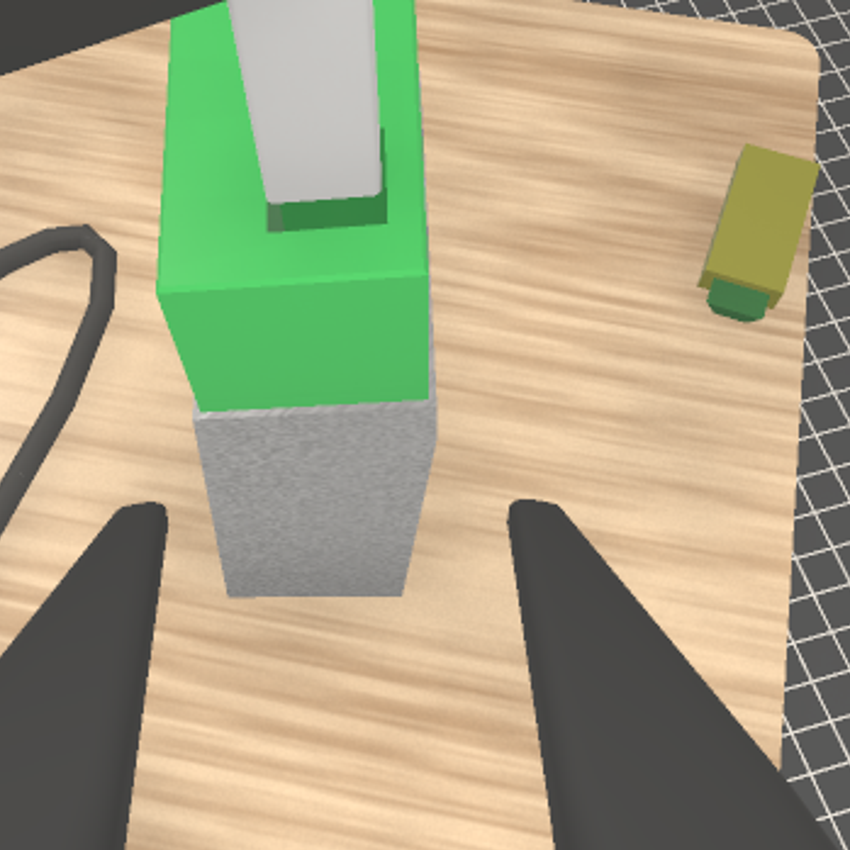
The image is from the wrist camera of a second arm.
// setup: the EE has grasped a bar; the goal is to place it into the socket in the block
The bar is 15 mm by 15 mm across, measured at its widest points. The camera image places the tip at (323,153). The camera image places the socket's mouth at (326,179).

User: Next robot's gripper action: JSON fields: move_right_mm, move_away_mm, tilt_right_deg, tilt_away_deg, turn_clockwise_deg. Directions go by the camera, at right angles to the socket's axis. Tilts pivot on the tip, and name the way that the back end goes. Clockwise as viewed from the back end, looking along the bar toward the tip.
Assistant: {"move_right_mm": 0.0, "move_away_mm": 0.0, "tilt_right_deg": 0, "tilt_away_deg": 0, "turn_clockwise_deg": 0}
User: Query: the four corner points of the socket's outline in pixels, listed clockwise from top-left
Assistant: (267,137), (384,127), (387,224), (266,233)
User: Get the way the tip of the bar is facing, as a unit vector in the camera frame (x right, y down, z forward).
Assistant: [0.12, 0.36, 0.93]
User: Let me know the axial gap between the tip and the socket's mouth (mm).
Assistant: 5.0 mm
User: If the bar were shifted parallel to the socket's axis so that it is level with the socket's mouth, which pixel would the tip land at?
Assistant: (326,179)
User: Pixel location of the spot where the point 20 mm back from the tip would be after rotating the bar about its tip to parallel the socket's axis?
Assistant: (307,28)
